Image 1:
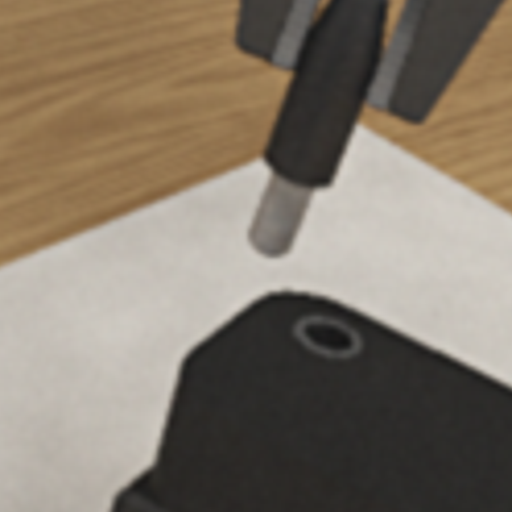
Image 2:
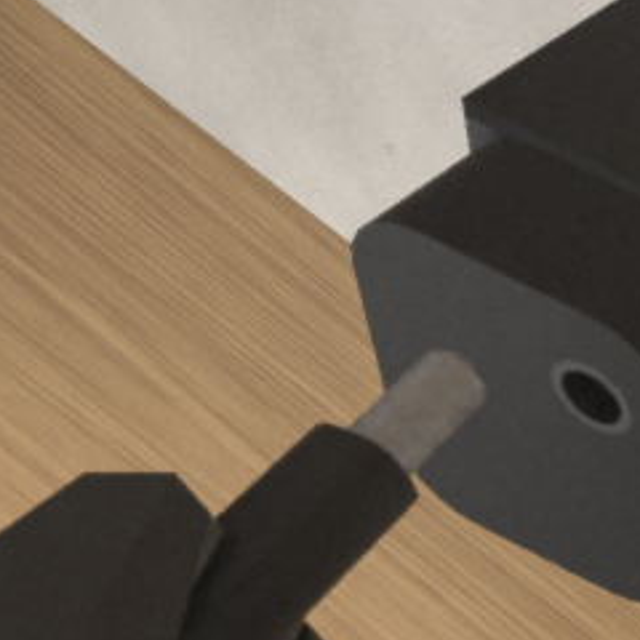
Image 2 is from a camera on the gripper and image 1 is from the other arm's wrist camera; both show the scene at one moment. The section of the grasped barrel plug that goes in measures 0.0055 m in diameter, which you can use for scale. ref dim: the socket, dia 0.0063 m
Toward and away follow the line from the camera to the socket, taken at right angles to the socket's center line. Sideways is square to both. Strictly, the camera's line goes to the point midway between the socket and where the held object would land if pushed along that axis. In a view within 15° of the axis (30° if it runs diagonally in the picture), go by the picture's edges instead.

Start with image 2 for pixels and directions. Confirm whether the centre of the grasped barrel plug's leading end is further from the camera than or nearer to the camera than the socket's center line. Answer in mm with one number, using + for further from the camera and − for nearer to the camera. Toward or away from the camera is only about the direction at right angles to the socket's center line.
-5
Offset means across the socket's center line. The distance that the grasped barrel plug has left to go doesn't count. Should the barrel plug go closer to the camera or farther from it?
Farther
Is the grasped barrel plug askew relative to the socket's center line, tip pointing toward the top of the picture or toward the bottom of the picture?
Up
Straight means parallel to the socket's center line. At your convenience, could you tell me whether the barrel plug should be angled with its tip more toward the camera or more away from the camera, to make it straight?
Away
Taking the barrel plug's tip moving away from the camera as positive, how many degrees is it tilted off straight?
-4°
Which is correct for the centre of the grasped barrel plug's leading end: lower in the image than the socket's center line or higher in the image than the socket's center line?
Higher
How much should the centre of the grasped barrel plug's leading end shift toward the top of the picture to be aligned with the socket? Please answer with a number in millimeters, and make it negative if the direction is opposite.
-9
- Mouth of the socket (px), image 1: (328, 336)
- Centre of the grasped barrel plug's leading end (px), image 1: (266, 248)
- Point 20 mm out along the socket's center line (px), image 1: (374, 188)
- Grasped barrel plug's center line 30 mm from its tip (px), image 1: (355, 17)
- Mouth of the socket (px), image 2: (591, 397)
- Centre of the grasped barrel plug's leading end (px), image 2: (463, 369)
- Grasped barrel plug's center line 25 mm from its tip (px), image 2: (221, 606)
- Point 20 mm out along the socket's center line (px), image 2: (433, 546)
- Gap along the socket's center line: 10 mm
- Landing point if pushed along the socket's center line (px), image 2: (541, 304)
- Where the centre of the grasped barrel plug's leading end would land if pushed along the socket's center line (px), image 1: (247, 317)
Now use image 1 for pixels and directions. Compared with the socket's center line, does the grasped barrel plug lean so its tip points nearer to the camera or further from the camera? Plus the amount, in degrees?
Further, 1 degree
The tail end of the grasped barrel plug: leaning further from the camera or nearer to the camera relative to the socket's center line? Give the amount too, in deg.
Nearer, 1 degree
